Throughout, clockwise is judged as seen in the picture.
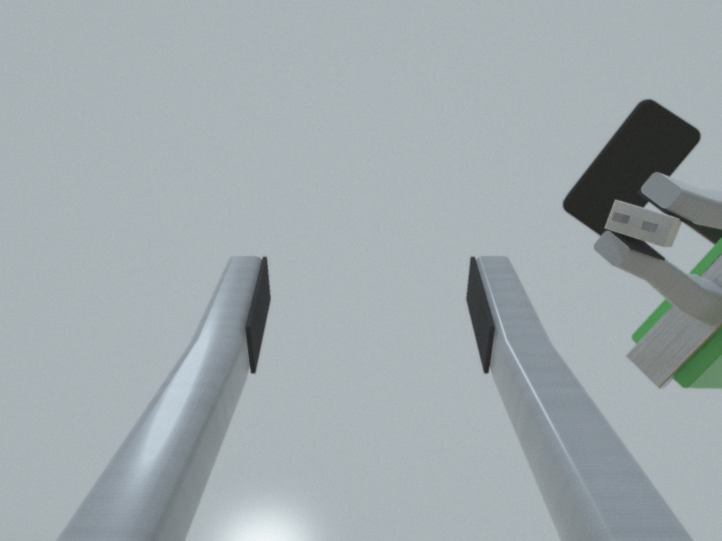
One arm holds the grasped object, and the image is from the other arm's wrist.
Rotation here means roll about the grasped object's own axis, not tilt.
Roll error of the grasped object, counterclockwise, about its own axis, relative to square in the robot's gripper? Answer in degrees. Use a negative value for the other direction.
+20
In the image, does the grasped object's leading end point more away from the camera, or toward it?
Toward
